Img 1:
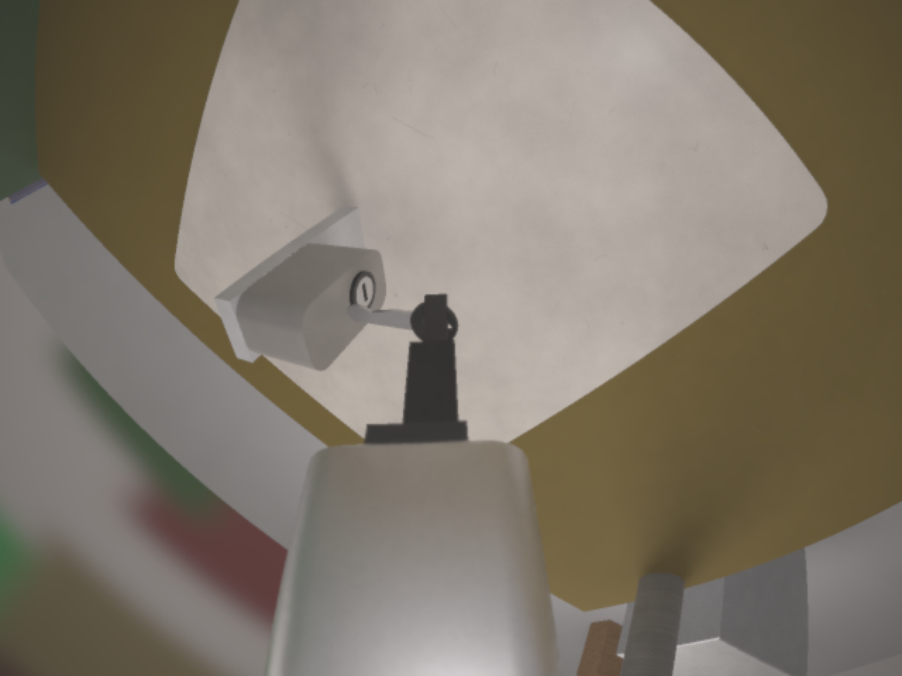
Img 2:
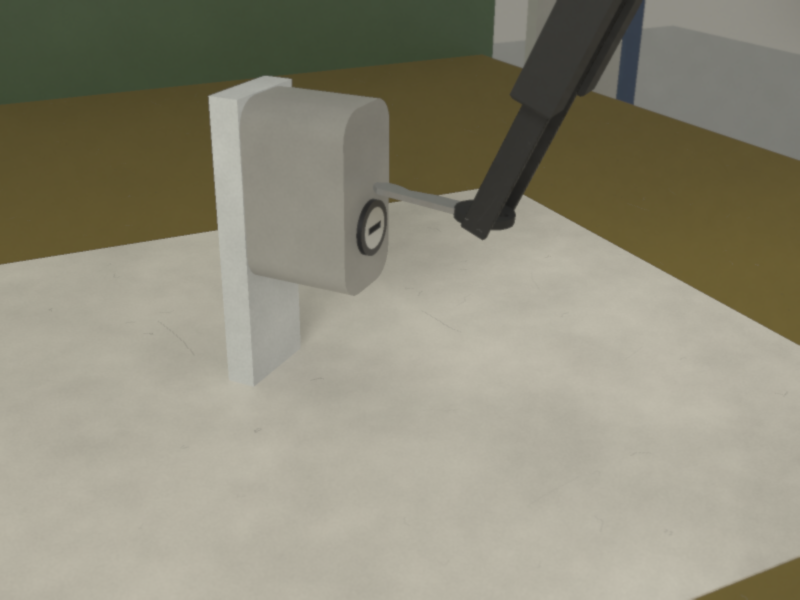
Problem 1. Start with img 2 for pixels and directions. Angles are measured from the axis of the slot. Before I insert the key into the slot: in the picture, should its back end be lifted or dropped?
Lifted
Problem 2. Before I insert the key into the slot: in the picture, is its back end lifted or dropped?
Dropped
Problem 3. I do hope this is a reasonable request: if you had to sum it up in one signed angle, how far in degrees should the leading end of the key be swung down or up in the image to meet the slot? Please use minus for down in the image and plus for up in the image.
-4.8°
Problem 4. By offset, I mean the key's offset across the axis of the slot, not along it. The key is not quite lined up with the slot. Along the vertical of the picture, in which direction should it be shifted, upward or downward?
Downward
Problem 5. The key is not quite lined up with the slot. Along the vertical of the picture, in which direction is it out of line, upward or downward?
Upward
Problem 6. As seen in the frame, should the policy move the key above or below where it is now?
Below
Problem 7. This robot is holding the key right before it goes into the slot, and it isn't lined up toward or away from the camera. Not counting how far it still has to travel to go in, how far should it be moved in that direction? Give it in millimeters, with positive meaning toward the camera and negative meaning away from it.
-6.2 mm
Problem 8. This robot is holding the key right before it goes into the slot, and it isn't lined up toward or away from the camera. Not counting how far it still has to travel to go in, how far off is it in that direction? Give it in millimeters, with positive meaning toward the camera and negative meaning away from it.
+6.2 mm
